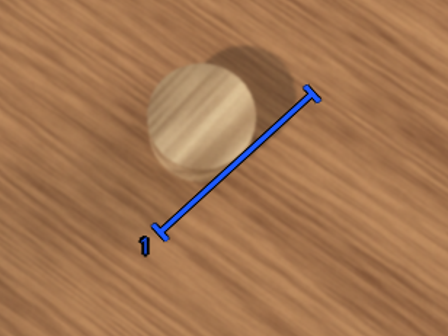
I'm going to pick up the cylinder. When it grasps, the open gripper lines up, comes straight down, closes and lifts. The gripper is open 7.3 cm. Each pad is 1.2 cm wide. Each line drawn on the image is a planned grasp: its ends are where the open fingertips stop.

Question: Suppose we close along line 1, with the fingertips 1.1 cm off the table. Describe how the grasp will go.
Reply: It slips out as the fingers close.
